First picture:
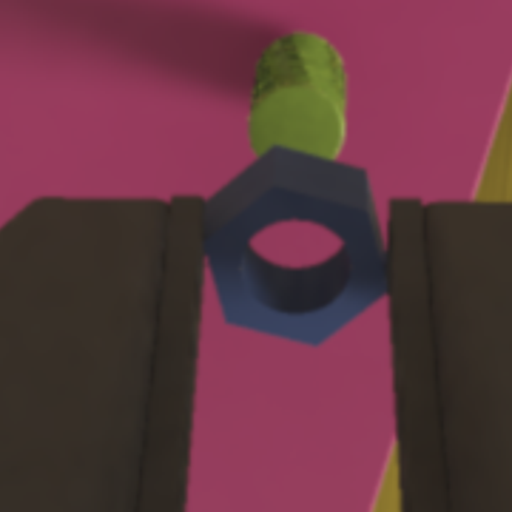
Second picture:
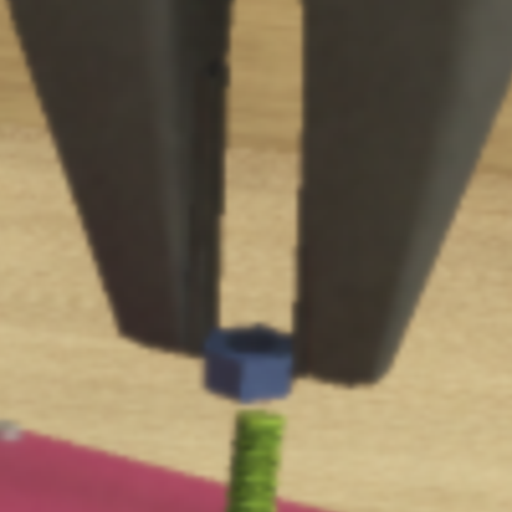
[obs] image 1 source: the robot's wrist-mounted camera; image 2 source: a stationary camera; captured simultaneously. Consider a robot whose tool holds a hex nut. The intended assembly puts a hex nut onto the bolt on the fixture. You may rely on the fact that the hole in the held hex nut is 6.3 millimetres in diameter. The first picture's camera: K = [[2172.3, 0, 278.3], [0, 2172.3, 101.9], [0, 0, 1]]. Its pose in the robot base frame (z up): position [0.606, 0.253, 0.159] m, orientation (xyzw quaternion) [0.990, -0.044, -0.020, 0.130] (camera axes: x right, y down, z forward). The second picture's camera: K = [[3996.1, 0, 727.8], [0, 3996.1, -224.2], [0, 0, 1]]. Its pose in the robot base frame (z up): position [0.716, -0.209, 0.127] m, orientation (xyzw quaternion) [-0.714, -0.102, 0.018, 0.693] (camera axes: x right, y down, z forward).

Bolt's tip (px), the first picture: [296, 130]
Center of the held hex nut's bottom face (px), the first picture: [296, 221]
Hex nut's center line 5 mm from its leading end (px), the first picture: [295, 267]
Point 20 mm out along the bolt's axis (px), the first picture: [288, 236]
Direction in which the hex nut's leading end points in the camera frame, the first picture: [0.01, -0.47, 0.88]
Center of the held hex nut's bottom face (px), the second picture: [249, 385]
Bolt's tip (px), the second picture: [260, 415]
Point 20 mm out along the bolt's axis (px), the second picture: [280, 237]
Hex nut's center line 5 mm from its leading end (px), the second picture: [251, 343]
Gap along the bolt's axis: 4 mm
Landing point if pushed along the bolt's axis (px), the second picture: [245, 421]
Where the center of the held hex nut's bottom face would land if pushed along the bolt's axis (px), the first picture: [297, 201]
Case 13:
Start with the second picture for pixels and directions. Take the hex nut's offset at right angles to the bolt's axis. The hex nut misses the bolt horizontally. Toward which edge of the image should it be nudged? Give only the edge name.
right
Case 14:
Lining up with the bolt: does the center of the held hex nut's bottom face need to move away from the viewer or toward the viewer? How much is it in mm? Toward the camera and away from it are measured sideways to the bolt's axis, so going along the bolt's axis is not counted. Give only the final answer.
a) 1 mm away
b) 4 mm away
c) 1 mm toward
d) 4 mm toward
b
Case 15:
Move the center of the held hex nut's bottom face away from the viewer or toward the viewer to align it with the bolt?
Away
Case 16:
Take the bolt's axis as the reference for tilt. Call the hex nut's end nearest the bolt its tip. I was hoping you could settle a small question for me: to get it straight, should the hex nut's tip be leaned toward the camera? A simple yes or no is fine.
Yes
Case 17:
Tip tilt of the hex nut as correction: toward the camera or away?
As correction, the tip should be tilted 12° toward the camera.
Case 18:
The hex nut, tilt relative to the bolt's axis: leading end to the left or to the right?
Right
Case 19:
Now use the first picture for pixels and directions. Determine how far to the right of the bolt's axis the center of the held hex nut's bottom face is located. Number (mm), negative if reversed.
0
